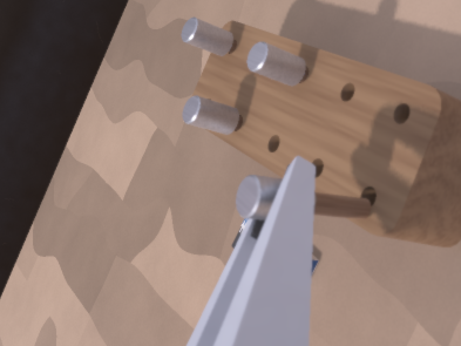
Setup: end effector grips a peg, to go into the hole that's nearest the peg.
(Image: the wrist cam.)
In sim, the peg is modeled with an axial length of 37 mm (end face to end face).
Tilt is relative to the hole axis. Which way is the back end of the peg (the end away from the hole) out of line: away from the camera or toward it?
Away from the camera
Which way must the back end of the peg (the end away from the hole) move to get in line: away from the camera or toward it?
Toward it
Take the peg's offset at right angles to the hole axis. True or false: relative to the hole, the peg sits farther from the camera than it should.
False
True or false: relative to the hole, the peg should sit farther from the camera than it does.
True
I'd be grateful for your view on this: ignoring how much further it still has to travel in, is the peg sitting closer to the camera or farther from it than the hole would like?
closer
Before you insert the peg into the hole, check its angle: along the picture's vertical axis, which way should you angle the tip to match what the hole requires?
Down
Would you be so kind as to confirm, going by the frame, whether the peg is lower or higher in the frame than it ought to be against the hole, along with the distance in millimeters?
Lower, 3.3 mm
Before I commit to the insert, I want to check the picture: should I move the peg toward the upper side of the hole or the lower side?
Move it toward the upper side in the picture.
